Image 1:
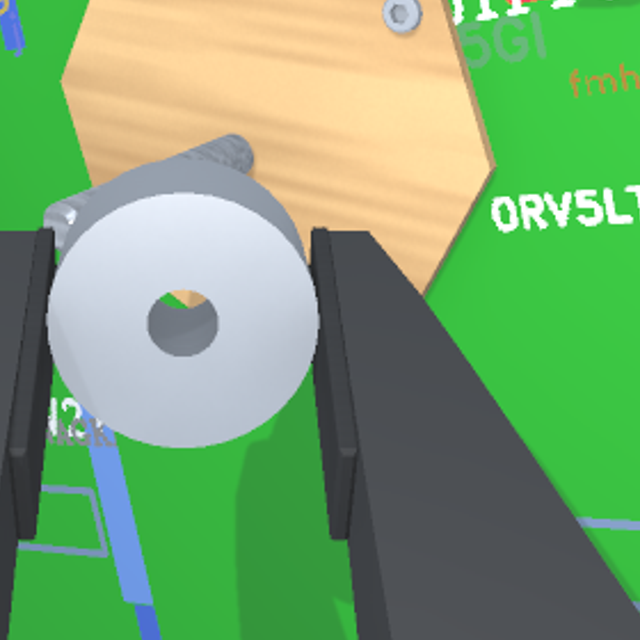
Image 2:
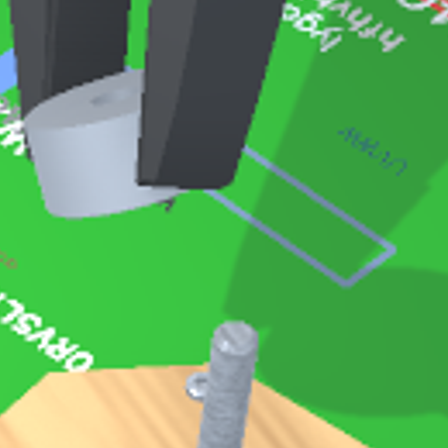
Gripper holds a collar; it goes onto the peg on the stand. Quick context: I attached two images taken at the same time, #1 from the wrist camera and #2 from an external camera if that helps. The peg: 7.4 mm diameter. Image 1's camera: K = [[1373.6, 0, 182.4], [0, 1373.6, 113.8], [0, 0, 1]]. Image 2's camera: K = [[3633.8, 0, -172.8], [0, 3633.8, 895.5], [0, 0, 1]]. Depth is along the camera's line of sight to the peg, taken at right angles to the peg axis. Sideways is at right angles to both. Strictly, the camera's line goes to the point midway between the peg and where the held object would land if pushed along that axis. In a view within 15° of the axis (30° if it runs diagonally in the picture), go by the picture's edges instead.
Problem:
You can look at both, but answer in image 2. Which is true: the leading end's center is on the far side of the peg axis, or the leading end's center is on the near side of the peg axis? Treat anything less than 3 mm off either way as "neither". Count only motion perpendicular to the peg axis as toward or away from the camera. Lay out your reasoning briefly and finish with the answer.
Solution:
Image 2: leading end at (138, 184), peg at (236, 333)
Image 1: leading end at (182, 277), peg at (58, 229)
Let g be the gap along the axis, d the offset away from image 2's camera, and s the offset to the right in image 2
s ≈ -18.9 mm
In image 2 it looks 21.5 mm out along the axis: 0.71 g + 0.71 d + 0.02 s = 21.5
In image 1 it looks -11.9 mm out along the axis: 0.69 g - 0.29 d + 0.66 s = -11.9
Solving: g = 9.7 mm, d = 21.1 mm
Answer: far side
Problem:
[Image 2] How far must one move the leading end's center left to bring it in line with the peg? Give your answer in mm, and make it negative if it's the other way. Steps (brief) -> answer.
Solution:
Leading end at (138, 184), peg at (236, 333)
Gap along the axis ≈ 9.9 mm
Pushed straight on, it lands at (133, 228)
Its miss has a component of 116.2 px left
Scale that way ≈ 6.16 px/mm
Offset = 116.2 / 6.16 = 18.9 mm
Answer: -18.9
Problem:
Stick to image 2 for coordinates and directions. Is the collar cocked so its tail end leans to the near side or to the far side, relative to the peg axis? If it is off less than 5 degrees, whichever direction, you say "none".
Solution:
far side
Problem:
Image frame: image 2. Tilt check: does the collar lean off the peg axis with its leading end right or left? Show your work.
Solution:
Leading end at (138, 184)
10 mm back along its center line: (122, 125)
If it were straight, that would be at (143, 138)
The difference has a component of 22.5 px left
At about 6.22 px/mm, that's 22.5 / 6.22 = 3.6 mm
Its tail end leans asin(3.6 / 10) = 21° that way, so its leading end points right
Answer: right
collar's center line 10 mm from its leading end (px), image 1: (182, 307)
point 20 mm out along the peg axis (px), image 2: (250, 242)
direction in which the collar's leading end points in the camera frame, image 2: [0.28, 0.88, 0.39]
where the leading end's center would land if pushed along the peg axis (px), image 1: (226, 255)
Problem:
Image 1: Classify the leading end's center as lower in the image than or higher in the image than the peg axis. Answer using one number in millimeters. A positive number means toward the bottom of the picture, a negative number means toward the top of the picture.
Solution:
+12.6
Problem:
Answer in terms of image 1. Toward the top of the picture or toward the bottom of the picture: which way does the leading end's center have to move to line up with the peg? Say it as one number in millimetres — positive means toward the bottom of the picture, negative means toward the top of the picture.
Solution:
-12.6
